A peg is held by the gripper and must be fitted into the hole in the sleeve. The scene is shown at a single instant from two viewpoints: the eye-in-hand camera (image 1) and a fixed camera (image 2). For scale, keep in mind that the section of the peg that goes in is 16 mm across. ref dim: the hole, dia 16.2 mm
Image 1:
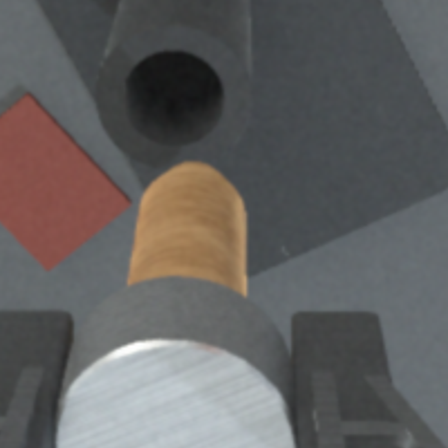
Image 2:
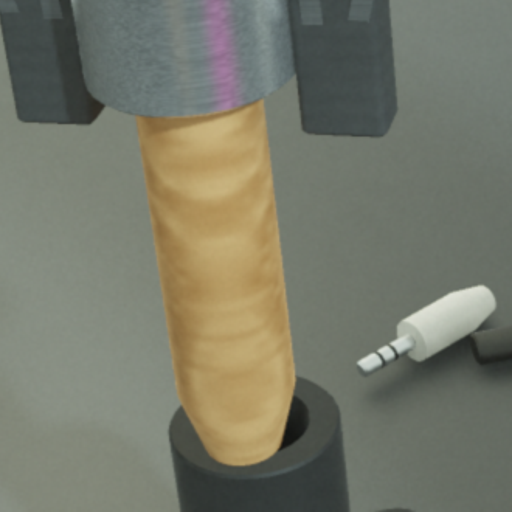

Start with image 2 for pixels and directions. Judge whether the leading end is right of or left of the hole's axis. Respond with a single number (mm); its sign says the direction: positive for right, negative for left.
-2

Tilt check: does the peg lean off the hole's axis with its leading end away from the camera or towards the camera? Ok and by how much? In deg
0 deg

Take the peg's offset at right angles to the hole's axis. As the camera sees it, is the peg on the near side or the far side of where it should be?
the near side
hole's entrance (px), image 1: (173, 98)
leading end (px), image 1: (193, 192)
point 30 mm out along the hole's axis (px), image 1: (164, 168)
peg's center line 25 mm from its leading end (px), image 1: (188, 261)
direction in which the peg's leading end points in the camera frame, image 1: [0.11, -0.29, 0.95]
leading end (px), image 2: (243, 441)
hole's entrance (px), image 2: (254, 421)
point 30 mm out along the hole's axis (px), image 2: (231, 244)
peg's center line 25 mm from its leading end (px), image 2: (223, 286)
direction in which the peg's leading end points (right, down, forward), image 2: [0.11, 0.89, 0.45]
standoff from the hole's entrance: 7 mm
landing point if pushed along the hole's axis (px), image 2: (249, 481)
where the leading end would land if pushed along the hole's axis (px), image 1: (194, 176)

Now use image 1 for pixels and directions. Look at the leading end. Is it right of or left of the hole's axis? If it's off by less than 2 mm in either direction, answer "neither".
right

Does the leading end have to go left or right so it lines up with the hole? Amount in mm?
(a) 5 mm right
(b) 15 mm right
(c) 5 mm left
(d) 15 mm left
c
